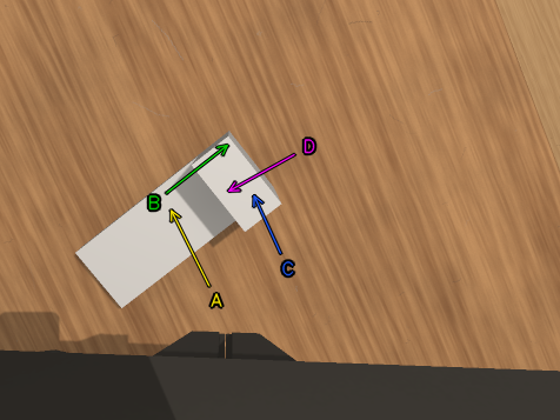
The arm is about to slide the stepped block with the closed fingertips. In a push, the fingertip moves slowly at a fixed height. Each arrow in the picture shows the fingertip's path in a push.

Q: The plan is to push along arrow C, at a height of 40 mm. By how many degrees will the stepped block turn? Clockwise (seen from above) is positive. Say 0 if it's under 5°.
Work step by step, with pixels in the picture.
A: The push goes from [280, 253] to [254, 196].
In the picture, it goes mostly up.
The center of mass is at [197, 204]. Projected to the push's height, it's at [194, 213].
The push's line passes right of the center of mass.
Pushing up, right of the center of mass, turns it counterclockwise.
Answer: -17
